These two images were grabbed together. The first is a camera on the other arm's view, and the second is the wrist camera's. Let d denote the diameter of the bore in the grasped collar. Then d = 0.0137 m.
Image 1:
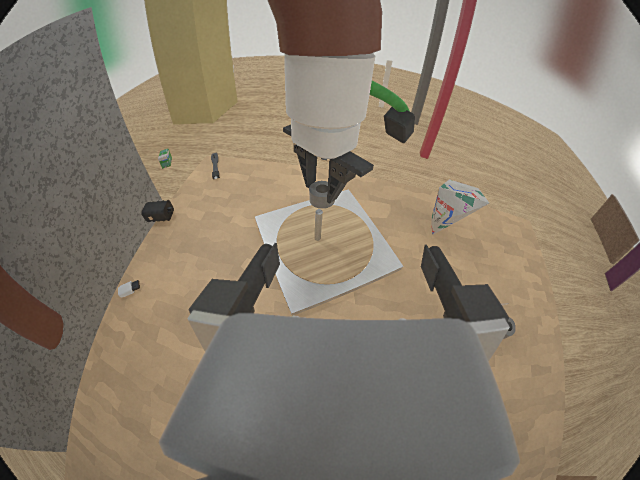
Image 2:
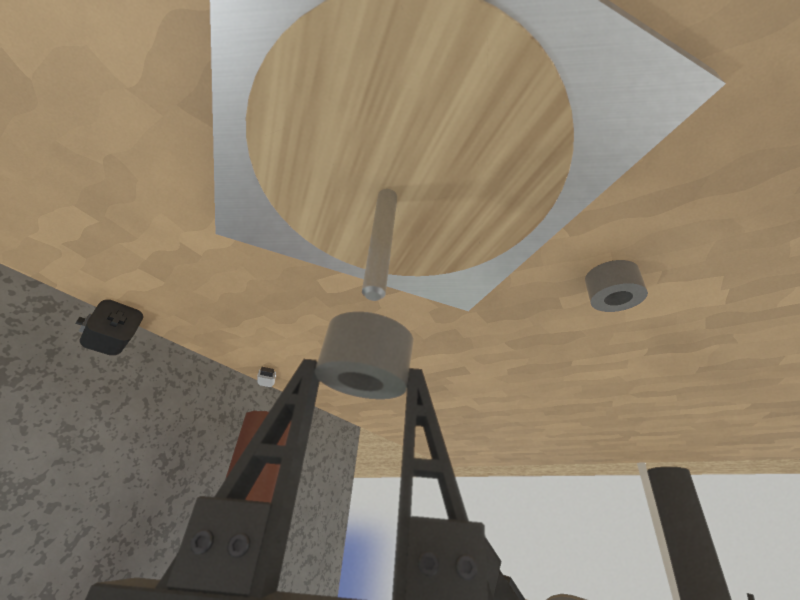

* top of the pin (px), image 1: [319, 210]
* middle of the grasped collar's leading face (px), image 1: [322, 200]
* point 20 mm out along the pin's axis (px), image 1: [319, 198]
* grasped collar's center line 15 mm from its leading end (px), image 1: [322, 189]
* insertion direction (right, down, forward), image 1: [-0.04, 0.58, 0.81]
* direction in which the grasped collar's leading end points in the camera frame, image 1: [0.00, 0.63, 0.78]
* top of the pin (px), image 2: [373, 296]
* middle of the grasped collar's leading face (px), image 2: [371, 334]
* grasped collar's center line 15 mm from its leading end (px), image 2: [361, 379]
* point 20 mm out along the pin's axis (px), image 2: [365, 348]
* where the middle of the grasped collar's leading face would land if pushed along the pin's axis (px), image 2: [376, 292]
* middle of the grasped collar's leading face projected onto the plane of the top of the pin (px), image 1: [321, 210]

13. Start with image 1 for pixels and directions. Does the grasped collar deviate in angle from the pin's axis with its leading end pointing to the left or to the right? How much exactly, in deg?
right, 3 degrees

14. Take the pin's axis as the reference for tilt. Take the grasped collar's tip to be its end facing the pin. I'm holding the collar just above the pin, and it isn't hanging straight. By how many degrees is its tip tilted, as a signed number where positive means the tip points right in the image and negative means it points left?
3°

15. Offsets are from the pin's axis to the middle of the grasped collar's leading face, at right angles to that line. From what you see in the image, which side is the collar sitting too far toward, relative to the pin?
The right

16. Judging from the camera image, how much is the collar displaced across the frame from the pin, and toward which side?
2.6 mm toward the right

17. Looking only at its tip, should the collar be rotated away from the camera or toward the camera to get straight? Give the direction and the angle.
Away from the camera, 3°

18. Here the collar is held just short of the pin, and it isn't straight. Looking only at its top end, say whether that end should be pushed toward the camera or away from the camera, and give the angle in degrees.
Toward the camera, 3°

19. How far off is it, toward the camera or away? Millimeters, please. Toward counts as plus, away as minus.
-0.9 mm

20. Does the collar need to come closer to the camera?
Yes.
